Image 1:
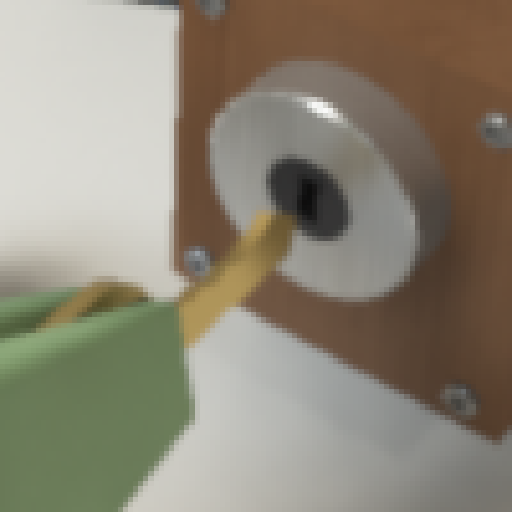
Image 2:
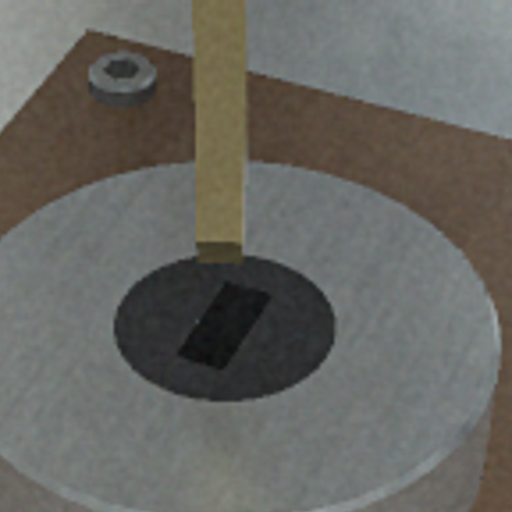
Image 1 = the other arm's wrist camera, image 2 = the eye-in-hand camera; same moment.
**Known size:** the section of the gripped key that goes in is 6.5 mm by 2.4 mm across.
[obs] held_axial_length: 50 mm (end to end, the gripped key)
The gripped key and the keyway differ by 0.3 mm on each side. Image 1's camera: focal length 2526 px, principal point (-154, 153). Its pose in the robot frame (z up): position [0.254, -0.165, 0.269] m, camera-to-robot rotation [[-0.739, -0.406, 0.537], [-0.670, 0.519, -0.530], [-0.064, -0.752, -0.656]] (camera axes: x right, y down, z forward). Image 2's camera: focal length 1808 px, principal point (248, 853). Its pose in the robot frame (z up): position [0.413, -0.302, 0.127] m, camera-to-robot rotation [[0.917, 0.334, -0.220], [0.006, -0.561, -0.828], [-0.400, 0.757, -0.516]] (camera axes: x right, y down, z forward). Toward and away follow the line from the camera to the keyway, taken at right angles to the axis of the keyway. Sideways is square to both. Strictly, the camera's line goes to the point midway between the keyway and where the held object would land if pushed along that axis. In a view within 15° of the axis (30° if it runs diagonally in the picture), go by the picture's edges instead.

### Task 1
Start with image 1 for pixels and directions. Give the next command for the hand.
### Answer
Twist the gripped key 22° clockwise, as seen from its tail end. Then slide it straight in.
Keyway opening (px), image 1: (308, 199)
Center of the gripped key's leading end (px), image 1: (286, 220)
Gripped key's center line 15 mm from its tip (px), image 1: (215, 286)
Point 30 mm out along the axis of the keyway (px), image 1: (164, 331)
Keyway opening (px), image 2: (225, 325)
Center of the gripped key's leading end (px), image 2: (221, 252)
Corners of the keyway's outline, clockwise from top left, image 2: (226, 281), (273, 295), (223, 371), (174, 356)
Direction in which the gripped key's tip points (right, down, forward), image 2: [-0.01, 0.56, 0.83]
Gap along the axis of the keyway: 4.9 mm
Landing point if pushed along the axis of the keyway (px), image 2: (222, 324)
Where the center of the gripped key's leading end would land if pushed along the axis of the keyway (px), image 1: (309, 199)
